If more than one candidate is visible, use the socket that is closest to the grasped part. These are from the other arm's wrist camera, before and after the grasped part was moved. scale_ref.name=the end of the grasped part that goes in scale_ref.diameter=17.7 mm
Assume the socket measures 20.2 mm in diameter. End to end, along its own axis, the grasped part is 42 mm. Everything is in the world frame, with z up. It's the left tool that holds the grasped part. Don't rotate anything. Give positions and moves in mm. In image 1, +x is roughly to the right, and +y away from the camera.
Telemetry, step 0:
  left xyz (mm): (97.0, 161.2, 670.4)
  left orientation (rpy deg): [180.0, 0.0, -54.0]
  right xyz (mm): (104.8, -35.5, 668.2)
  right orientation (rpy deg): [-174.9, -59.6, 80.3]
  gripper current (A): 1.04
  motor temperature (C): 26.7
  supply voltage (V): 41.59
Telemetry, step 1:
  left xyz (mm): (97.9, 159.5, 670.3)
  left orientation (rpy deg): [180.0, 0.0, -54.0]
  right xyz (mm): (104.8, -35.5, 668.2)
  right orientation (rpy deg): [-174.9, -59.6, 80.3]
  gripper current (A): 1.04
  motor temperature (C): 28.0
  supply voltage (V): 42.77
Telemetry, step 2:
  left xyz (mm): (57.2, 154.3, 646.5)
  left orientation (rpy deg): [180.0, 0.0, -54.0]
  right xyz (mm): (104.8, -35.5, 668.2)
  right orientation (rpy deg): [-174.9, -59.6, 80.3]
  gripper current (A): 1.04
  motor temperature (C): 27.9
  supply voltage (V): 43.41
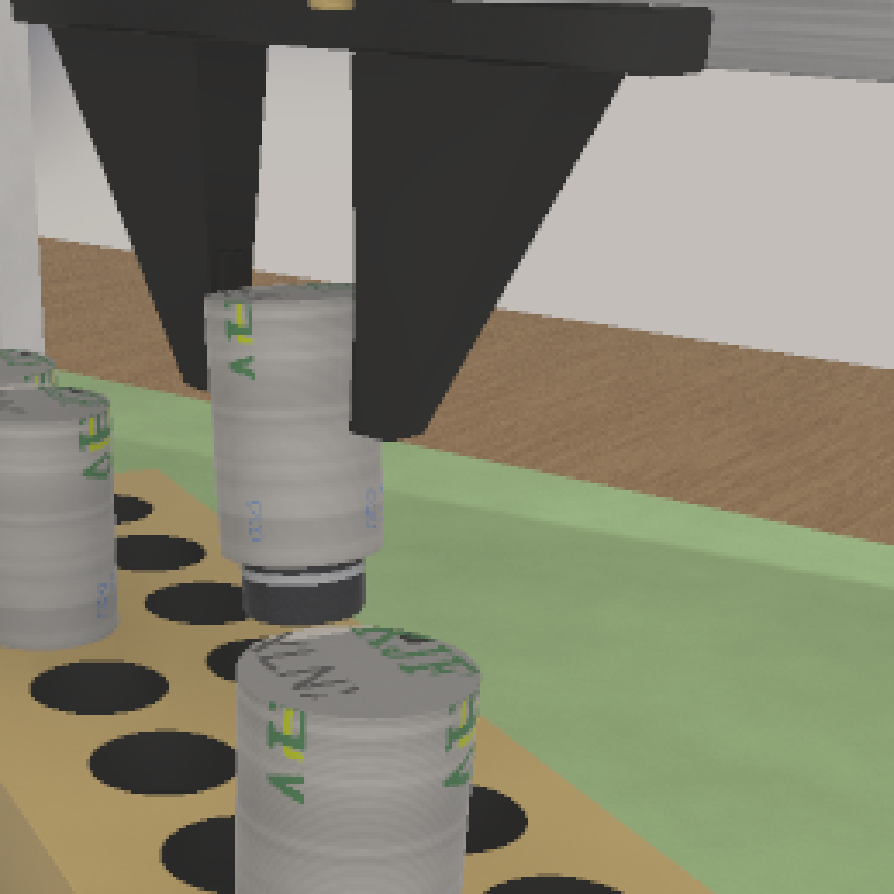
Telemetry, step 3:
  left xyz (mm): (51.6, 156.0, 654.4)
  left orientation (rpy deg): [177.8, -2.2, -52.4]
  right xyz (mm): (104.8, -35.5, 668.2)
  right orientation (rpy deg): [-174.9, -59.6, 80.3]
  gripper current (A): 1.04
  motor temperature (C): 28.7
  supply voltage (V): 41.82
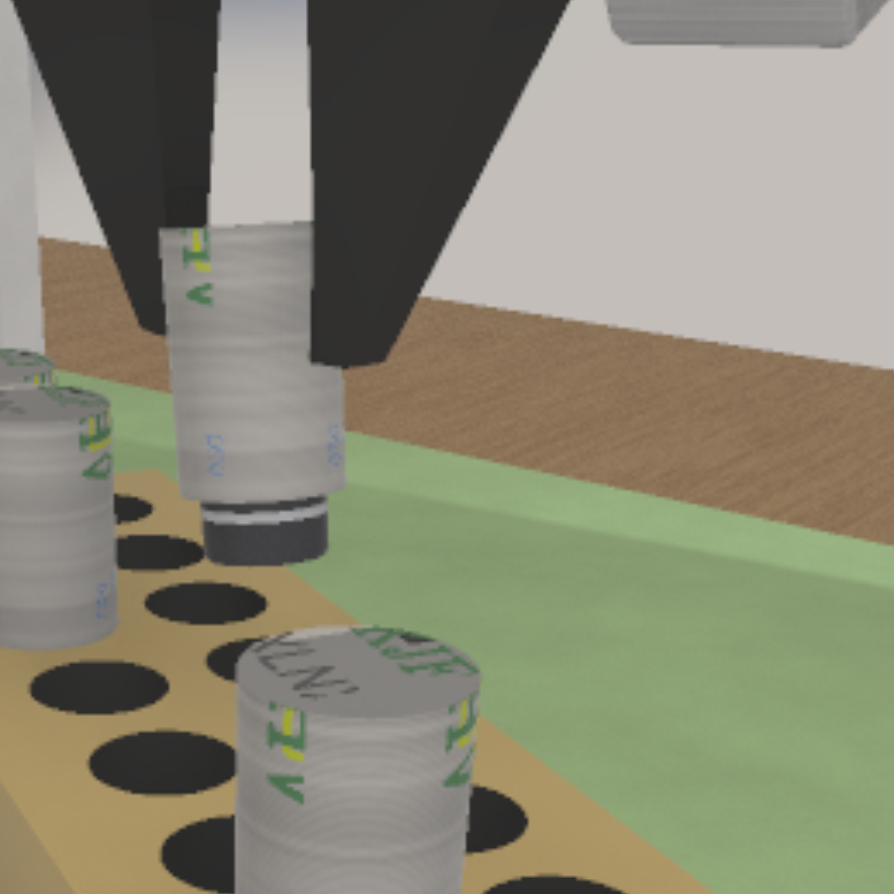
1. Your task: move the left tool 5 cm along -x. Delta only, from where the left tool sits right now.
(-50.0, 0.0, 0.0)
